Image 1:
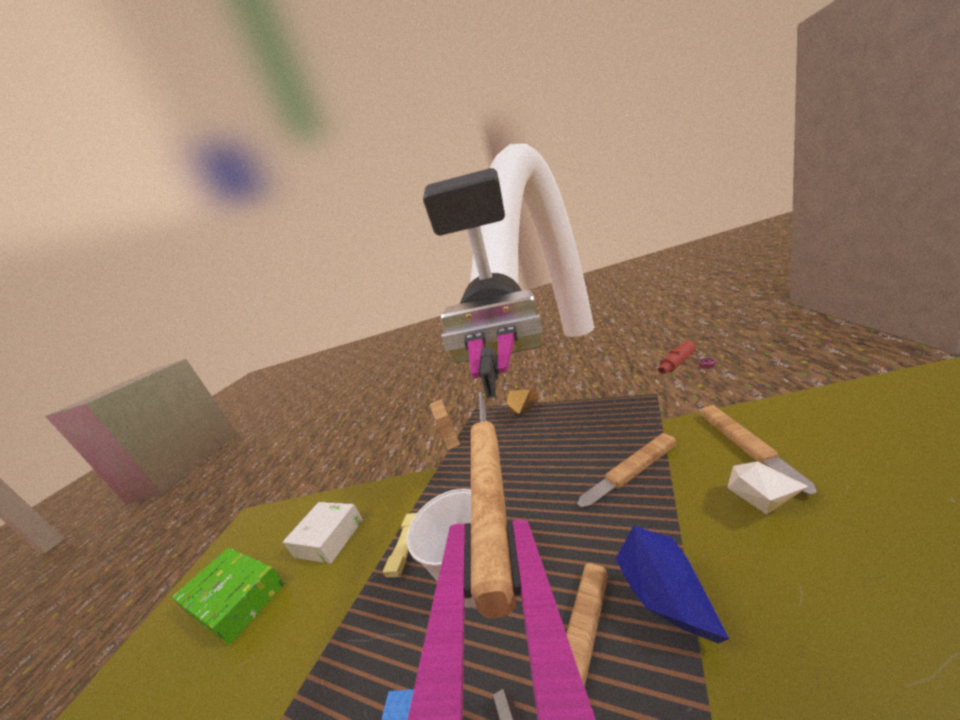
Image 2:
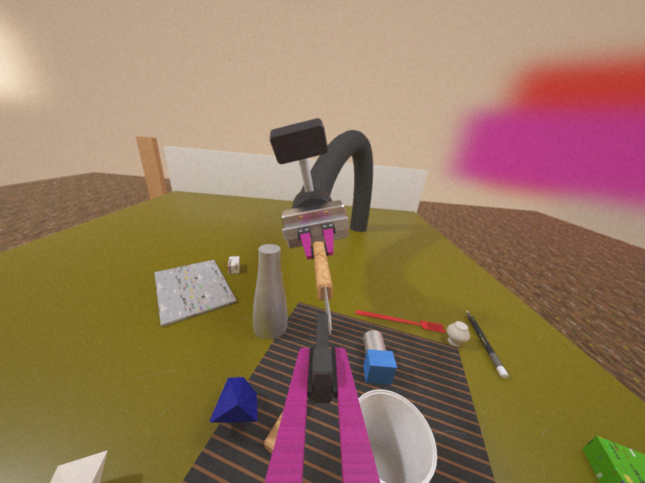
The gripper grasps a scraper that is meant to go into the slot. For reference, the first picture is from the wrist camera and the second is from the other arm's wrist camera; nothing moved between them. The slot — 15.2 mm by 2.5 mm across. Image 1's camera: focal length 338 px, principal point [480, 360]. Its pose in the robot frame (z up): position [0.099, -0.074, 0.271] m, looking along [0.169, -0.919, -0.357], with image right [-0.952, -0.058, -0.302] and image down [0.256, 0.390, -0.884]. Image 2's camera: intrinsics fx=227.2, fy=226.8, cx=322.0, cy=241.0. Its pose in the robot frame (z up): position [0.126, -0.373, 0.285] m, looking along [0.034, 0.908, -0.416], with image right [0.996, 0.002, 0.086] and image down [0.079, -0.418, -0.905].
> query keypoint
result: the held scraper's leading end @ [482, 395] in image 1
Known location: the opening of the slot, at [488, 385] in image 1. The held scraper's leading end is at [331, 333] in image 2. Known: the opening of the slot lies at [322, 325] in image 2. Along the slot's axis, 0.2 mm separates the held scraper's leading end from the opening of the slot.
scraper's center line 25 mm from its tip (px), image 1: [483, 416]
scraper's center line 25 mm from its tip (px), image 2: [327, 307]
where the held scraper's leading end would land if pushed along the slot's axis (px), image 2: [331, 333]
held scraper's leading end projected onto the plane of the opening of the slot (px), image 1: [482, 395]

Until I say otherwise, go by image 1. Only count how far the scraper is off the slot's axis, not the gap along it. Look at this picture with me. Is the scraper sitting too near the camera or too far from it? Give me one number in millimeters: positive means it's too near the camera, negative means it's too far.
-7.7 mm

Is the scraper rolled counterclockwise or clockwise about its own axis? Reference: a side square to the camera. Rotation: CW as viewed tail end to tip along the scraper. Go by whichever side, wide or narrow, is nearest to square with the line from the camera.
counterclockwise

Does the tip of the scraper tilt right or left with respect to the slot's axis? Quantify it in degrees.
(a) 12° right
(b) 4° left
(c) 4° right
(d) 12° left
b

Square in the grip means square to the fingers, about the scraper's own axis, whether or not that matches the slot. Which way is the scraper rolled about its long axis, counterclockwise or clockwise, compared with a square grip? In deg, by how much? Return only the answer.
counterclockwise, 10°

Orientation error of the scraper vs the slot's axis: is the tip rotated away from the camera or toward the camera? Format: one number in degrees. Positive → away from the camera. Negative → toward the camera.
+1
